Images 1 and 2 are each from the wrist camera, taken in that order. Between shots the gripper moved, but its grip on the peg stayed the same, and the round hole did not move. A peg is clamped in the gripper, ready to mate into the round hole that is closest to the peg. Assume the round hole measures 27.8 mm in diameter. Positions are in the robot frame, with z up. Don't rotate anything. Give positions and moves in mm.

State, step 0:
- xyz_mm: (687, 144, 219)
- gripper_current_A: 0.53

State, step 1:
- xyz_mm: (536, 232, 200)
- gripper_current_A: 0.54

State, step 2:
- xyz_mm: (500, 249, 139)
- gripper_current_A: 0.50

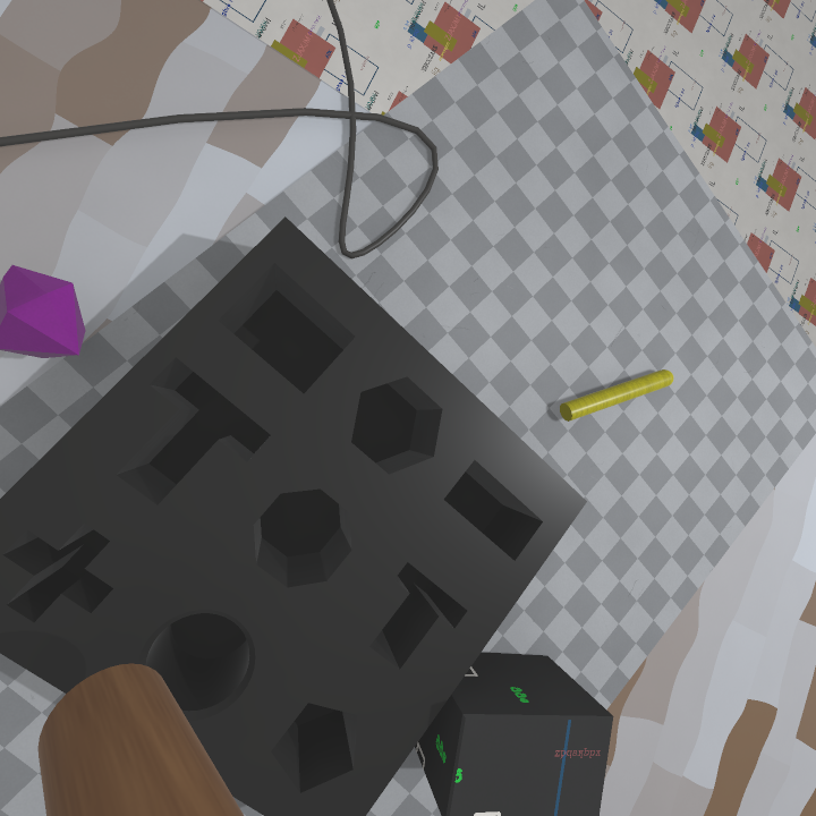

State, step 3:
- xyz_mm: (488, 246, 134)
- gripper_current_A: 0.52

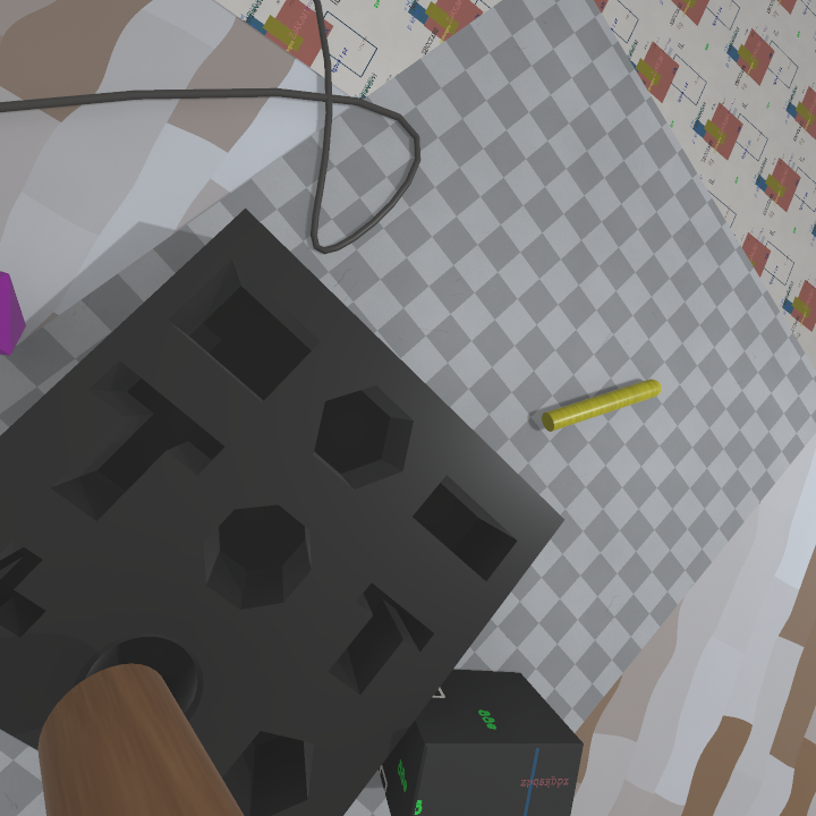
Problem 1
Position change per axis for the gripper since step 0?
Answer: (-199, 102, -85)

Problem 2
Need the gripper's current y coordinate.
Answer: 246 mm

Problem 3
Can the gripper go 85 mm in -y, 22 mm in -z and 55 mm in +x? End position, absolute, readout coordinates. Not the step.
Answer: (543, 161, 112)

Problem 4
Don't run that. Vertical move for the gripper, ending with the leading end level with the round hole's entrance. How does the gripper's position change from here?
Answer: (0, 0, -22)
